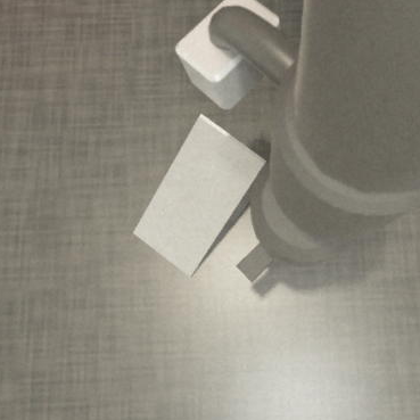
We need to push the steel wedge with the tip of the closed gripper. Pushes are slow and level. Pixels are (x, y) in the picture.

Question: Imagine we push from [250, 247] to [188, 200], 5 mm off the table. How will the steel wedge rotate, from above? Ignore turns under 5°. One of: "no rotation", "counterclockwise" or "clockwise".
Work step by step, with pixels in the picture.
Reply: In the picture, it goes mostly left.
The center of mass is at [209, 187]. Projected to the push's height, it's at [210, 191].
The push's line passes below the center of mass.
Pushing left, below the center of mass, turns it clockwise.
Answer: clockwise
